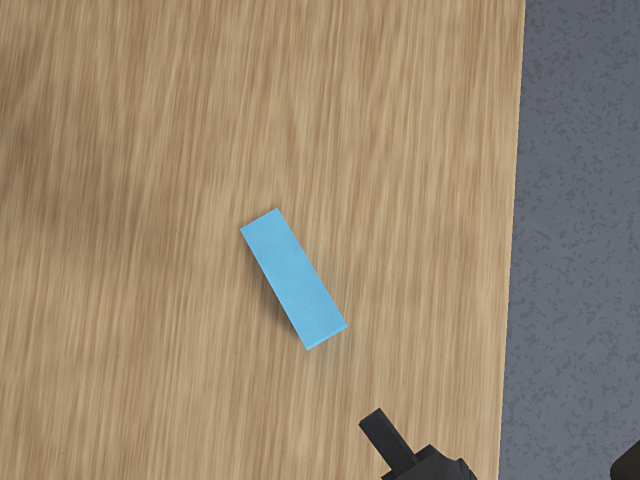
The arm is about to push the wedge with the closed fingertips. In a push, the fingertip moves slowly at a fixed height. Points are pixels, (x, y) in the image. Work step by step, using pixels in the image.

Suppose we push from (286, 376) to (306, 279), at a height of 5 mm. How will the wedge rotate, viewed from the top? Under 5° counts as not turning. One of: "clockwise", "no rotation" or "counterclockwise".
Center of mass: (301, 293)
Looking along the push, its line passes 1 mm right of the center of mass.
The fingertip meets that side 48° from head-on, so it slides along it, and the force ends up right of the center of mass.
That turns it counterclockwise.
Answer: counterclockwise
